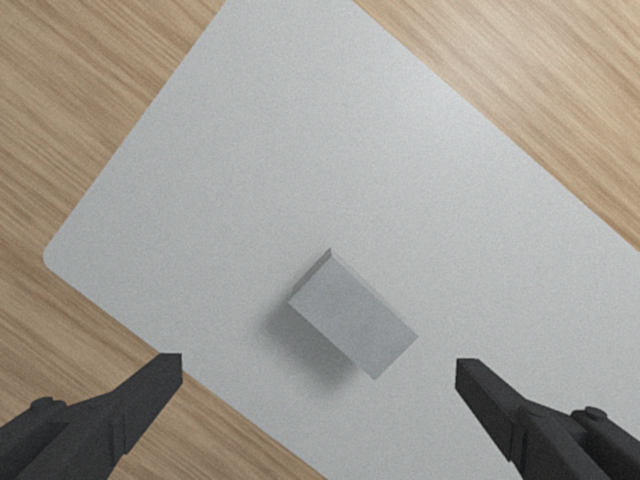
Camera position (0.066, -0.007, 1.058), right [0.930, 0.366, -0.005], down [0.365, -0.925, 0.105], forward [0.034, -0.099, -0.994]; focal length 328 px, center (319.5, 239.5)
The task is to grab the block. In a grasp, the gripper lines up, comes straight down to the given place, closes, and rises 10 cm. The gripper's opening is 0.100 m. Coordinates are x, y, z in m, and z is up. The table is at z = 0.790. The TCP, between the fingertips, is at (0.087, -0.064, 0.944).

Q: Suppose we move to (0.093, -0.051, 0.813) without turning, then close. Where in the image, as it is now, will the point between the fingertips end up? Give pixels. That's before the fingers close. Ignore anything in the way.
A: (333, 272)

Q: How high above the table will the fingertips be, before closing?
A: 0.023 m

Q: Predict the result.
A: It slips out as the fingers close.

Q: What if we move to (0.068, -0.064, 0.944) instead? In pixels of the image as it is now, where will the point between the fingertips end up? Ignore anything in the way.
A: (268, 351)

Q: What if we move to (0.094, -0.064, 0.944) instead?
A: (335, 377)

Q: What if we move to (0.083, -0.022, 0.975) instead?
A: (360, 282)

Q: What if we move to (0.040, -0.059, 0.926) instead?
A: (217, 299)

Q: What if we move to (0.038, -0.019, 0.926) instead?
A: (246, 206)

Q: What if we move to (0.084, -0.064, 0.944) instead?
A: (311, 367)

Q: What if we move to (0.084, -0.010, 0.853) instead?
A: (346, 219)

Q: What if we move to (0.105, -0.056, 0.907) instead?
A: (361, 330)
